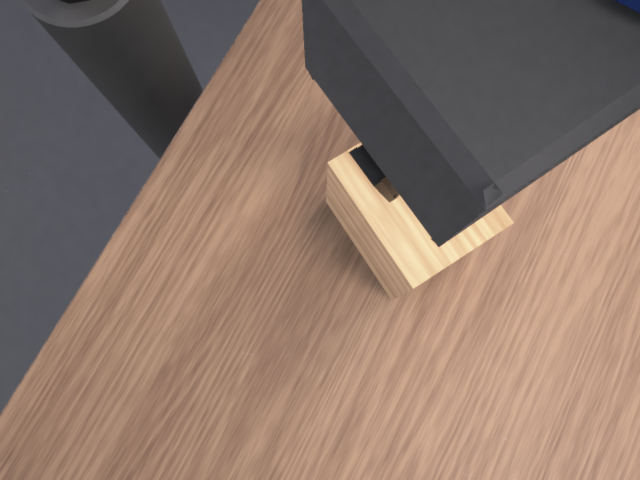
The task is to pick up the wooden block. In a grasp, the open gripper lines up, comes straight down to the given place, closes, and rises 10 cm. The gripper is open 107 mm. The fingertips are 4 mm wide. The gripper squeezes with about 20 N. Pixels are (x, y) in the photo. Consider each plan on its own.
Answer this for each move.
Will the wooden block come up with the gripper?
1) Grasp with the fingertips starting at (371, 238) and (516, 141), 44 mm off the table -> No
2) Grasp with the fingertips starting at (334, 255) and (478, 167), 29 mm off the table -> Yes
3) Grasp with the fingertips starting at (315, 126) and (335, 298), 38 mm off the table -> No
